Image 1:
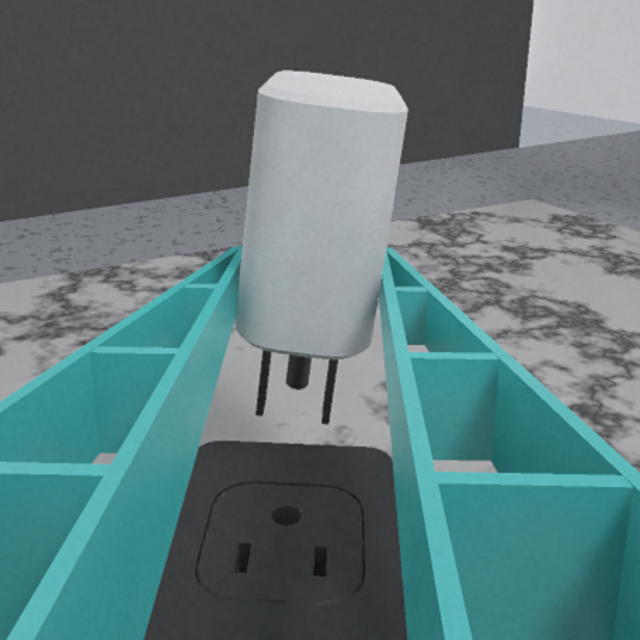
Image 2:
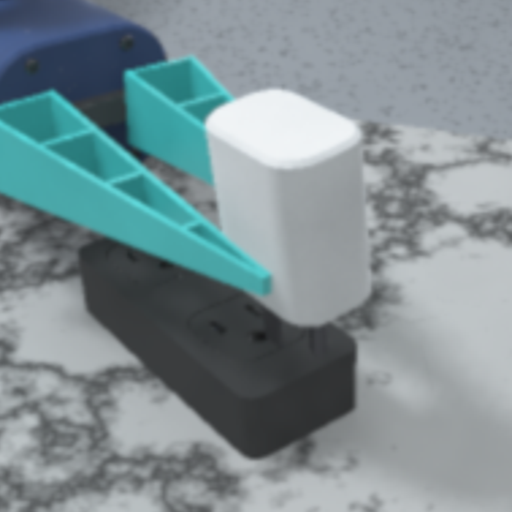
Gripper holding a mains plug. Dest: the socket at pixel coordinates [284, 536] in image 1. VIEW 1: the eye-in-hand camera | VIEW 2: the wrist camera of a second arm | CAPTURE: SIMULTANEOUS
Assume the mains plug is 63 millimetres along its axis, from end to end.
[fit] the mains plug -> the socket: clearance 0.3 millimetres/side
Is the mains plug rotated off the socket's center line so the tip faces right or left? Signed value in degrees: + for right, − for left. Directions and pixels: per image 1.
-5
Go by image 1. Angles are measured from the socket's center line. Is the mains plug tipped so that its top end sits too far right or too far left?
right
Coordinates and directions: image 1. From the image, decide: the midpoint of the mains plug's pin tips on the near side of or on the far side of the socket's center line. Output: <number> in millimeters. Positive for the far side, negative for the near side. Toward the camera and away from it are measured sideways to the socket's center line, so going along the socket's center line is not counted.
27.5
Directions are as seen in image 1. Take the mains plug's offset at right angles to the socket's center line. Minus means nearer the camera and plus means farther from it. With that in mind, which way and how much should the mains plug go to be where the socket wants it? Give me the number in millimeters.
-27.5 mm
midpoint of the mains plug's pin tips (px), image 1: [294, 399]
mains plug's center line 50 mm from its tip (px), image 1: [325, 157]
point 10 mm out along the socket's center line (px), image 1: [284, 485]
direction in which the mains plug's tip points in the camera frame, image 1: [-0.12, 0.95, 0.28]
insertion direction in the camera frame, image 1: [-0.03, 0.96, 0.28]
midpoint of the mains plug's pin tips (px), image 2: [306, 340]
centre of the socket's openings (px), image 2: [246, 326]
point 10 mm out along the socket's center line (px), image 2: [244, 296]
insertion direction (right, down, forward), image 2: [-0.03, 0.86, 0.51]
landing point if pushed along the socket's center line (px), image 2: [307, 372]
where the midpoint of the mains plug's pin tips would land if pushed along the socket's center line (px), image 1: [293, 445]
